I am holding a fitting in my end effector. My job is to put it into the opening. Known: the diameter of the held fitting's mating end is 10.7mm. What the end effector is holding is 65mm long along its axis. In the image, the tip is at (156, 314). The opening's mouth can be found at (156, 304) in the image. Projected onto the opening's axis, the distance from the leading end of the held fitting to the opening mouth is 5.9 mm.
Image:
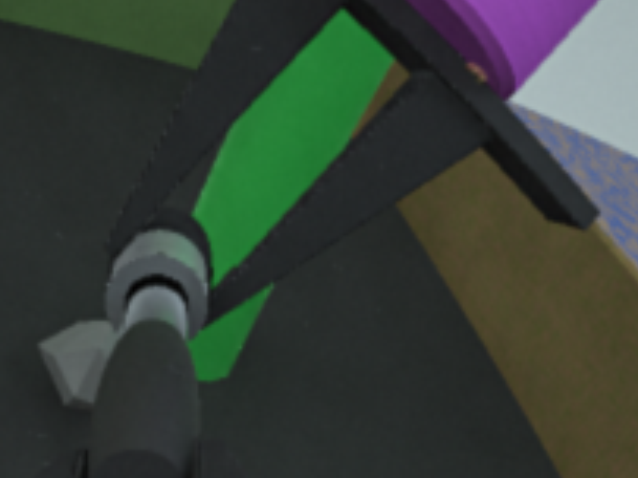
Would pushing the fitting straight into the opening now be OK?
Yes. It's lined up and straight, so push it straight in.
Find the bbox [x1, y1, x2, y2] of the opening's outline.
[124, 273, 188, 335]
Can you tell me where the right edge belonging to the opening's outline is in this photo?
(188, 308)
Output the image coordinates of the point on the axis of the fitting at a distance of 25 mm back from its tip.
(151, 364)
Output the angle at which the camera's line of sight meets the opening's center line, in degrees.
18
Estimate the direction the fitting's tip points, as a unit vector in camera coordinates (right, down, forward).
[0.01, -0.41, 0.91]
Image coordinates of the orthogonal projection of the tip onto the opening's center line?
(155, 314)
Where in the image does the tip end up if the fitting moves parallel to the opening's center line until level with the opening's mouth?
(157, 304)
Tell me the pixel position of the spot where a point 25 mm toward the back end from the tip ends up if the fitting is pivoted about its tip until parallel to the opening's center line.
(151, 364)
